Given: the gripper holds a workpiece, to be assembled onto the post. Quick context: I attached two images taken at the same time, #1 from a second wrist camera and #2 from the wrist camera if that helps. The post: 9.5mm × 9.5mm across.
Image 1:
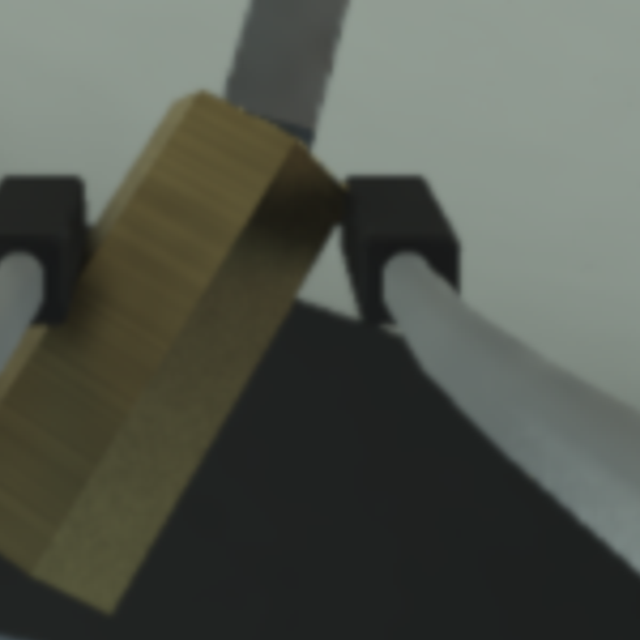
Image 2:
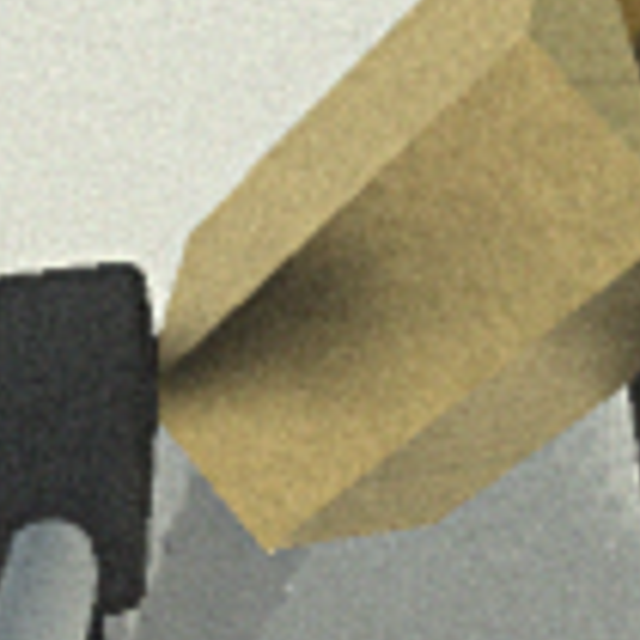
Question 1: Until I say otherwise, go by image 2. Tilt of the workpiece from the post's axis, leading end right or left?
Left
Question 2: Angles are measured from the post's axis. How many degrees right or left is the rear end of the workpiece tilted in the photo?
14° right.
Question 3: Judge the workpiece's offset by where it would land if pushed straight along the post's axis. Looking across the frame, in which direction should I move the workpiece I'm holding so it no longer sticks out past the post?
To the left.
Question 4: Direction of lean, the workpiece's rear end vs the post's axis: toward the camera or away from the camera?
Away
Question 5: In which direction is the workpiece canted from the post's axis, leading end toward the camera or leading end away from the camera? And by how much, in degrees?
Toward, 8 degrees
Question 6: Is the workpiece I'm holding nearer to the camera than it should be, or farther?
It's nearer than it should be.
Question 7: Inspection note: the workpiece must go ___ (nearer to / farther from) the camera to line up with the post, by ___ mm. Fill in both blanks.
Farther from, 4.7 mm
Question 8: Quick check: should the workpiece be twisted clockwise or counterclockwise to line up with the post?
clockwise
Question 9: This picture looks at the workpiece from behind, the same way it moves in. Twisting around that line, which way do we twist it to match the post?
Clockwise.
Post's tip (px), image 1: [265, 131]
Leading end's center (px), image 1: [263, 145]
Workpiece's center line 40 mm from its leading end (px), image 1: [18, 542]
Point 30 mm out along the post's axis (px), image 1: [181, 445]
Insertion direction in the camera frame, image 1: [0.26, -0.91, 0.32]
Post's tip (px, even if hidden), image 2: [298, 308]
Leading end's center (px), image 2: [308, 379]
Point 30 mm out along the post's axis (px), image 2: [402, 50]
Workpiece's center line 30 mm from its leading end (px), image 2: [596, 131]
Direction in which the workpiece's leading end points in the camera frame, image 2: [-0.47, 0.53, 0.70]
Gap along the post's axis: 2.8 mm
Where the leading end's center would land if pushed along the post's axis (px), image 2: [299, 398]
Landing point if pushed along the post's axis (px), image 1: [270, 117]
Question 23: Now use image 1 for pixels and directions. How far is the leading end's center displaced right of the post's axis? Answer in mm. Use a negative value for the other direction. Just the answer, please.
0.1
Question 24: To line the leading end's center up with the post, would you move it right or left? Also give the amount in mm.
Left, 0.1 mm
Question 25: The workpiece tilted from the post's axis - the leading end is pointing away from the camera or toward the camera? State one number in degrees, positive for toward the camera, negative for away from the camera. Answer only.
1
